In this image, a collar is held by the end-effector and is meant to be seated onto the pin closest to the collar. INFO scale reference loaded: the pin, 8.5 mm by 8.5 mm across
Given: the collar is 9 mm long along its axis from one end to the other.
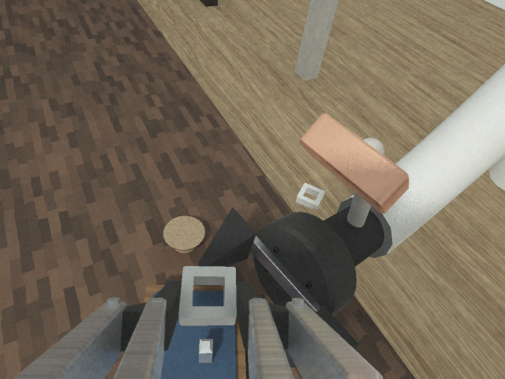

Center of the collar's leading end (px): (208, 299)
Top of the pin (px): (206, 345)
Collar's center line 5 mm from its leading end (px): (208, 294)
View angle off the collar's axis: 25 deg
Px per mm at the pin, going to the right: 1.6
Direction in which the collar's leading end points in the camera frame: [-0.11, 0.67, 0.73]
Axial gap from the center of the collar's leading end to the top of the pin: 63.9 mm
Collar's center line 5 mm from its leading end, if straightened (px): (208, 294)
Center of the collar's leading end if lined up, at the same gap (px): (208, 300)
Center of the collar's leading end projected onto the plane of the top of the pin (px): (206, 343)
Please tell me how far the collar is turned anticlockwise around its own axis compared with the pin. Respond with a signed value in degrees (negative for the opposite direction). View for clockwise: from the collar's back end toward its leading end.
0
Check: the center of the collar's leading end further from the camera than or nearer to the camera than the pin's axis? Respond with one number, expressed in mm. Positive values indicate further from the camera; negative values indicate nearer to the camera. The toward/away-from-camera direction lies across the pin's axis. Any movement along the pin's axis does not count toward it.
0.9
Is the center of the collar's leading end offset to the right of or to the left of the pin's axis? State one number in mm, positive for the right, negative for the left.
0.0
